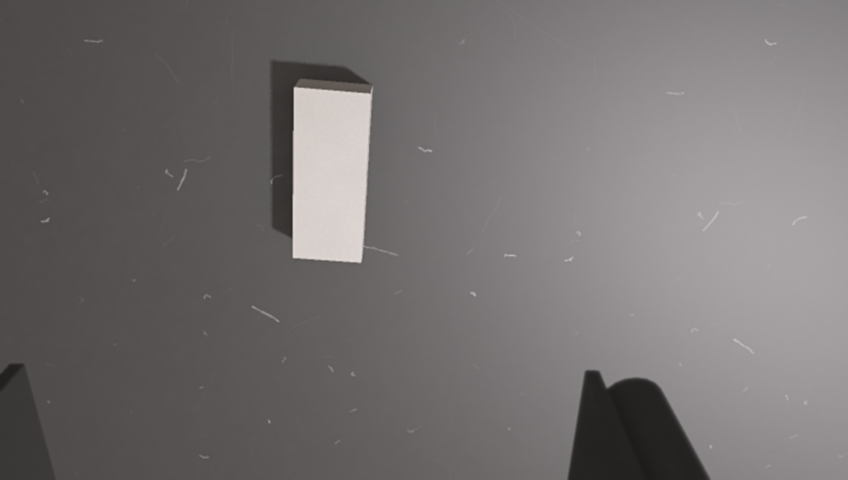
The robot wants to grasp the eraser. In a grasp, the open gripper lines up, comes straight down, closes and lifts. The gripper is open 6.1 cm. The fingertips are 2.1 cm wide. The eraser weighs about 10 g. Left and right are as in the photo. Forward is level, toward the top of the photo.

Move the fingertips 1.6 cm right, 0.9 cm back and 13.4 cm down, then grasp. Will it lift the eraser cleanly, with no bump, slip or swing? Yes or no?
No
